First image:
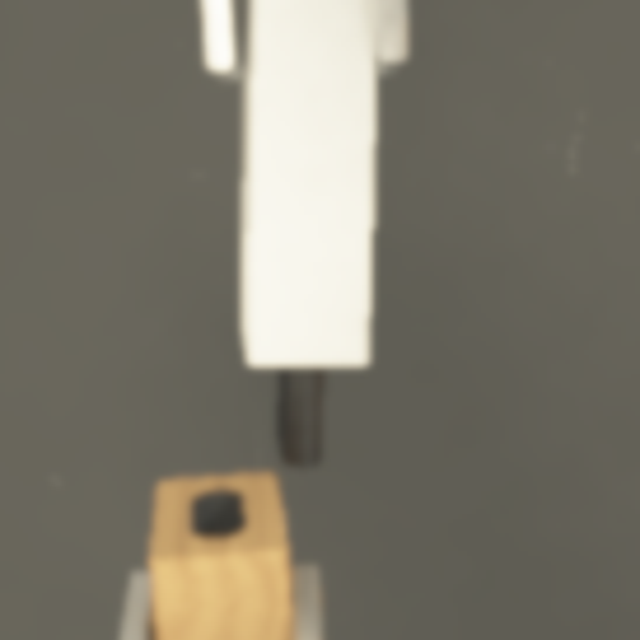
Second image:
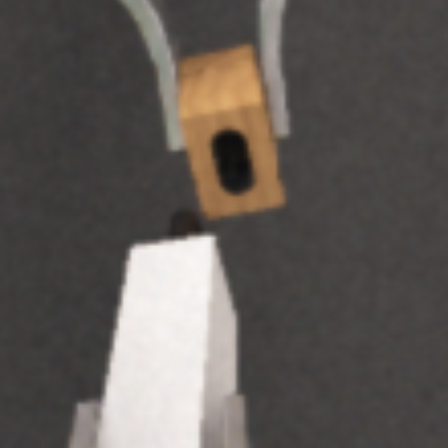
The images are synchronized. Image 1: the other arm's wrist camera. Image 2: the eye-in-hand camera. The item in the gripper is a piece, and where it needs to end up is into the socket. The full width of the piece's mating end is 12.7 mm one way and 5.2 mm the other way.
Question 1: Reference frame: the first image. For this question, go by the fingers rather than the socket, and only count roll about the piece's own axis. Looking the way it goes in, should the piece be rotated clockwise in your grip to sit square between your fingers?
Yes
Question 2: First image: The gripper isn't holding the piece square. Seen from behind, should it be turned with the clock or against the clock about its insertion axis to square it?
It should be turned with the clock.
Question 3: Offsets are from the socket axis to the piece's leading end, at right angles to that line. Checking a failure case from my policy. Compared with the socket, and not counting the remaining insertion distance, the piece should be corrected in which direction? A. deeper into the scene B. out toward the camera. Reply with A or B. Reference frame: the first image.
B
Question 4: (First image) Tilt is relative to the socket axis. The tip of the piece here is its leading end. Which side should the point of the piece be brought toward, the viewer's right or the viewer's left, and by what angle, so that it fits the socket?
The viewer's right, 5°
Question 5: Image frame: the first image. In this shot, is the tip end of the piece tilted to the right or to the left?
It's tilted to the left.
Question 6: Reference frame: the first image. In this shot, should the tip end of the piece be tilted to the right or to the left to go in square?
It should be tilted to the right.
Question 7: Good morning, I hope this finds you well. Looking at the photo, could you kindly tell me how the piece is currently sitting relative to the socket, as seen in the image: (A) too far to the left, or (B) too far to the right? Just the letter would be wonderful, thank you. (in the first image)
B
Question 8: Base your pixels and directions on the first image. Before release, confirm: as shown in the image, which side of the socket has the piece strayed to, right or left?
Right
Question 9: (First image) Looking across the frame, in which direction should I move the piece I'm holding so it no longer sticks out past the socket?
To the left.
